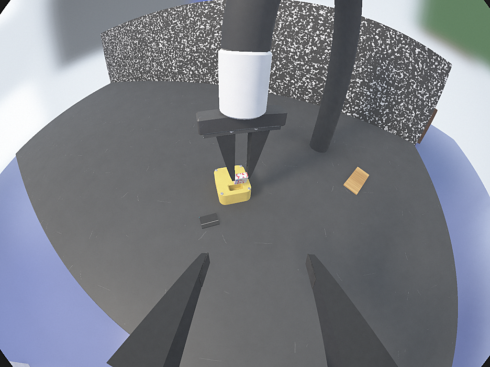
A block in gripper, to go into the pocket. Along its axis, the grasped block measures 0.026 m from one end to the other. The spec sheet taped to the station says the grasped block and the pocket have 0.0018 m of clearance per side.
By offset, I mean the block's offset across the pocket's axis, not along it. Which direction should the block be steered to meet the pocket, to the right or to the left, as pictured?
It should be steered to the left.
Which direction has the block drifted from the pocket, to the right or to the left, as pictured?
It has drifted to the right.
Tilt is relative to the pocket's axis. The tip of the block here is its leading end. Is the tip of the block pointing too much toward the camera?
No
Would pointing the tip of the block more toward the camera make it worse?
No
